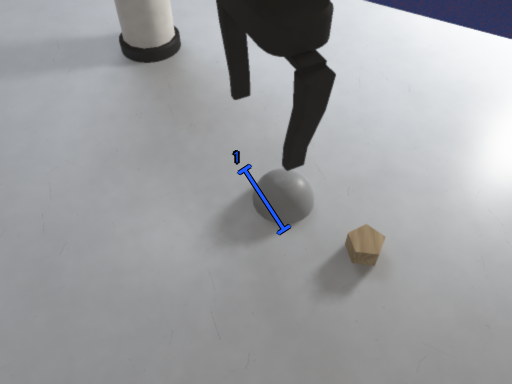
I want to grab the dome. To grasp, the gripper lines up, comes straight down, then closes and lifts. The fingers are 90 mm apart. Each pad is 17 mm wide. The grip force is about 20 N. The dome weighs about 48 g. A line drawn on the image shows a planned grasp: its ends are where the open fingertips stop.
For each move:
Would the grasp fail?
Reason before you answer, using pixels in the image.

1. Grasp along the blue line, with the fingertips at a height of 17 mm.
Open fingertips: (244, 169) and (283, 229)
Way in: clear.
The fingers overlap it by 12 mm from their tips.
They meet a corner or a slope.
That's too steep for friction to hold.
Answer: Yes
